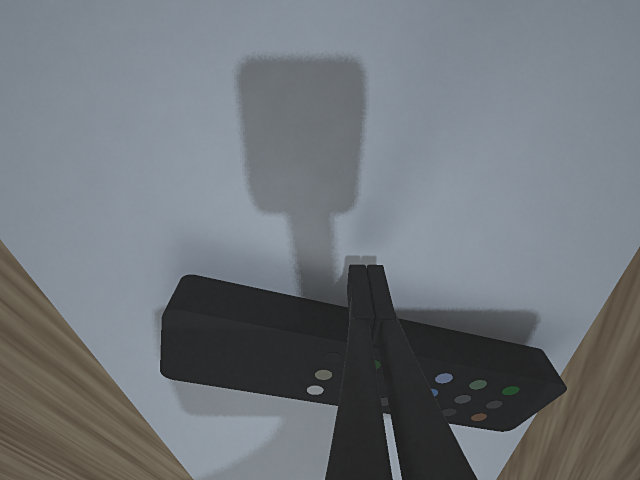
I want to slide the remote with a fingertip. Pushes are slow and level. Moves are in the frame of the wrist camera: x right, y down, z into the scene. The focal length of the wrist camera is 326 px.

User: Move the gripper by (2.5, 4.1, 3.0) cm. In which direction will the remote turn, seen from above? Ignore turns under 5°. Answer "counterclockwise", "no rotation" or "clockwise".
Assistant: clockwise
